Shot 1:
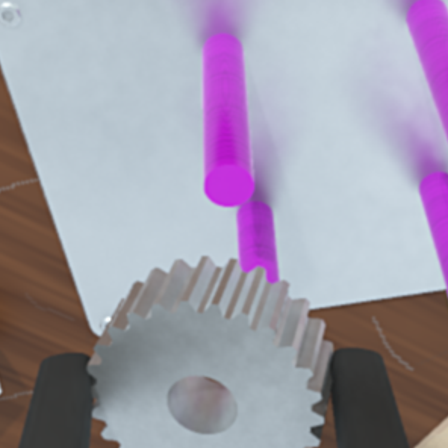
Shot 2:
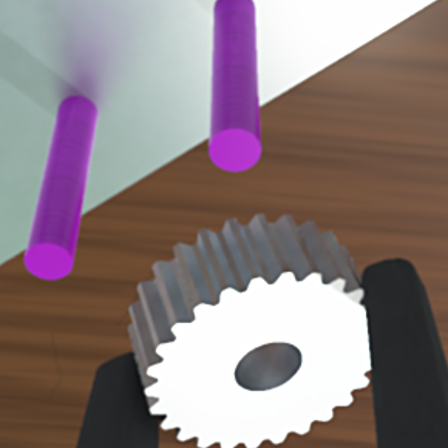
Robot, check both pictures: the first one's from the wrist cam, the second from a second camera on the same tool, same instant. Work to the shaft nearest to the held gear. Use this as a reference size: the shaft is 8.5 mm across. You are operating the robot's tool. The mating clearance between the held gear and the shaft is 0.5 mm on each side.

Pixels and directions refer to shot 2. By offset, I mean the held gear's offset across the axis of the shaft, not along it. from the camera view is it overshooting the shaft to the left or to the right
to the right
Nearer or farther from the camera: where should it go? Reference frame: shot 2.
farther
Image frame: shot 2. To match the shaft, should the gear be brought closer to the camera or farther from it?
Farther
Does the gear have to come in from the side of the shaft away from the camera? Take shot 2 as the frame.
No
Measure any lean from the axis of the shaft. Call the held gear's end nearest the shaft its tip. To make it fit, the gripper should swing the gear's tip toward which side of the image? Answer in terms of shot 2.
Right
